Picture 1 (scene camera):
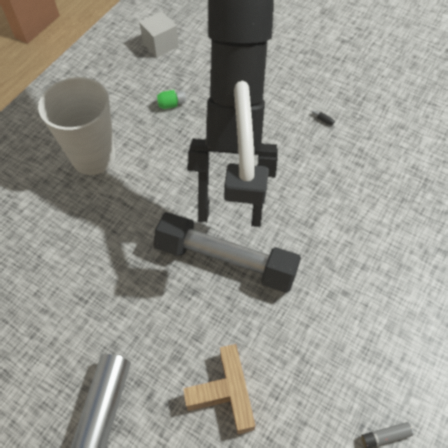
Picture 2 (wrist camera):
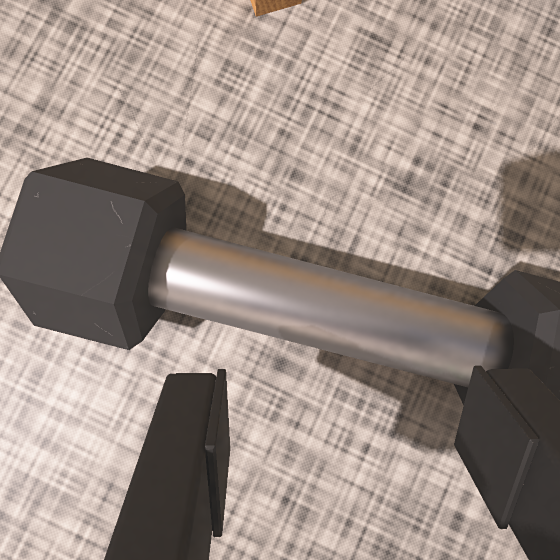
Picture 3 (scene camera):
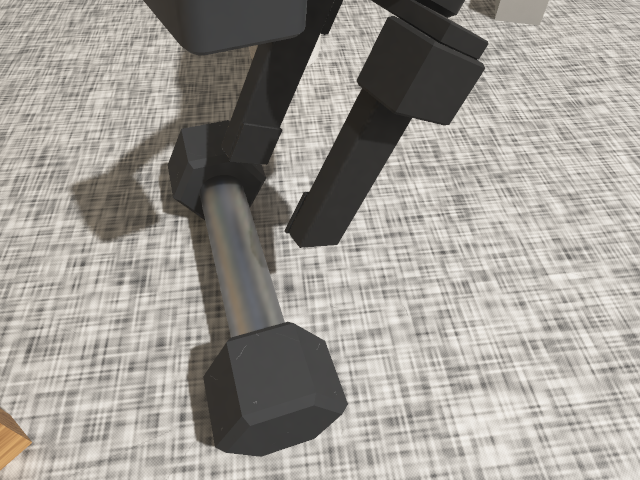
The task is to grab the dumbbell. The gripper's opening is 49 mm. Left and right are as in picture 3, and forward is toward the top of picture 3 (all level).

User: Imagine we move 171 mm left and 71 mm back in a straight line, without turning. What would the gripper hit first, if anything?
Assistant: Nothing
